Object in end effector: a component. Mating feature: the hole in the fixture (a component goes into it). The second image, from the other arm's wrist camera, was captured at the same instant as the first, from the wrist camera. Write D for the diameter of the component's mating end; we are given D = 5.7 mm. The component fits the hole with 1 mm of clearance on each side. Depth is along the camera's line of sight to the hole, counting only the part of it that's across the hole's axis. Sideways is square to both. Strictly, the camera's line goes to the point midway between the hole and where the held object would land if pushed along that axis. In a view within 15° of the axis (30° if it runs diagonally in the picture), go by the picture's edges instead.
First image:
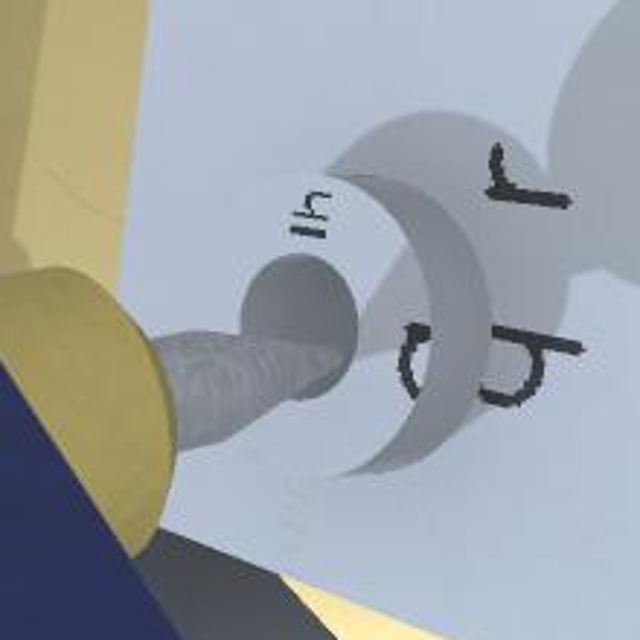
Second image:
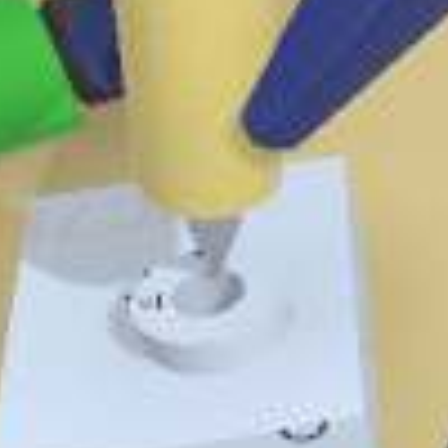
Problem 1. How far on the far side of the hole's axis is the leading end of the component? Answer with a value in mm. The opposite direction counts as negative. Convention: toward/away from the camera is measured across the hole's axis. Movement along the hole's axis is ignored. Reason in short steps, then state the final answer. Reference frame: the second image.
The second image: tip at x=217, y=272, hole at x=208, y=292
The first image: tip at x=337, y=356, hole at x=296, y=327
Let g be the gap along the axis, d the offset away from the second image's camera, and s the offset to the right in the second image
s ≈ 1.5 mm
In the second image it looks 2.0 mm out along the axis: 0.76 g + 0.65 d = 2.0
In the first image it looks -1.9 mm out along the axis: 0.64 g - 0.76 d + 0.01 s = -1.9
Solving: g = 0.3 mm, d = 2.8 mm
=> 2.8
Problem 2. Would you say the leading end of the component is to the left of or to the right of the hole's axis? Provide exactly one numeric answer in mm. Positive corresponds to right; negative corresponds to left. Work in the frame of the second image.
1.5
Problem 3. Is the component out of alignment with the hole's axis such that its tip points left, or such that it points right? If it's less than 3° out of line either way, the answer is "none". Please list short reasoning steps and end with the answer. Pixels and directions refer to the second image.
Tip at x=217, y=272
30 mm back along its center line: x=202, y=69
If it were straight, that would be at x=147, y=51
The difference has a component of 46.6 px right
At about 10.93 px/mm, that's 46.6 / 10.93 = 4.3 mm
Its tail end leans asin(4.3 / 30) = 8° that way, so its tip points left
=> Left
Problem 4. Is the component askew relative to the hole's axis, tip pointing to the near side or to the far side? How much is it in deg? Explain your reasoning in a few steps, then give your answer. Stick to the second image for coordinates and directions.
Tip at x=217, y=272
30 mm back along its center line: x=202, y=69
If it were straight, that would be at x=147, y=51
The difference has a component of 24.7 px to the near side
At about 5.55 px/mm, that's 24.7 / 5.55 = 4.5 mm
Its tail end leans asin(4.5 / 30) = 9° that way, so its tip points to the far side
=> 9° to the far side
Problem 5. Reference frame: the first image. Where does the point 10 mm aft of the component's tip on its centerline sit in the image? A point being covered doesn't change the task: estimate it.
x=178, y=392
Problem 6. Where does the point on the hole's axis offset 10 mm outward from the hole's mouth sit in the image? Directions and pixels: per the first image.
x=158, y=331
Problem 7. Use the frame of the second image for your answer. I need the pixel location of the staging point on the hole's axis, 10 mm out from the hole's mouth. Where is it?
x=186, y=225
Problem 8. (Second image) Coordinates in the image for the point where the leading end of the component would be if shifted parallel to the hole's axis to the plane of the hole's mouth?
x=217, y=273
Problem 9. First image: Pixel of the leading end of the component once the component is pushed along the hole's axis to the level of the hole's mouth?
x=341, y=356
